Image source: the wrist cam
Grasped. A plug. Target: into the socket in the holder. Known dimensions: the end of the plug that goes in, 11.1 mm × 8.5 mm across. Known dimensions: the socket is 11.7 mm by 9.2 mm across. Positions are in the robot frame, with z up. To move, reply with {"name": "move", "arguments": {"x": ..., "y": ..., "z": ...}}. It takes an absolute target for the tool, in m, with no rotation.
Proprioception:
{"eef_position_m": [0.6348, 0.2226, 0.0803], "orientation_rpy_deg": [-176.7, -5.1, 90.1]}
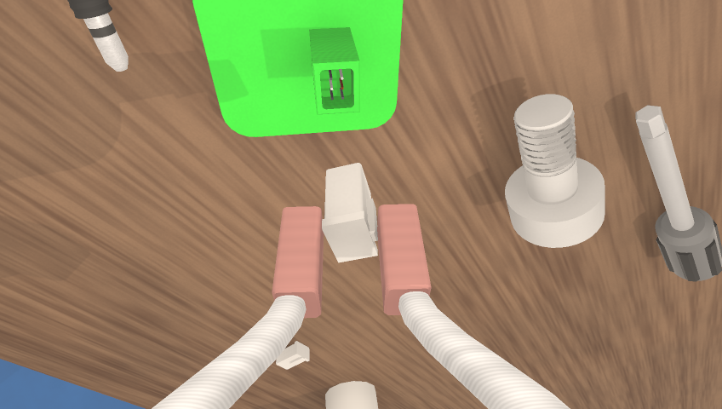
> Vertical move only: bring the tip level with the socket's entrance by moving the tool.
{"name": "move", "arguments": {"x": 0.6348, "y": 0.2226, "z": 0.0500}}
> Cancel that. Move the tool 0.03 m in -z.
{"name": "move", "arguments": {"x": 0.6348, "y": 0.2226, "z": 0.0503}}
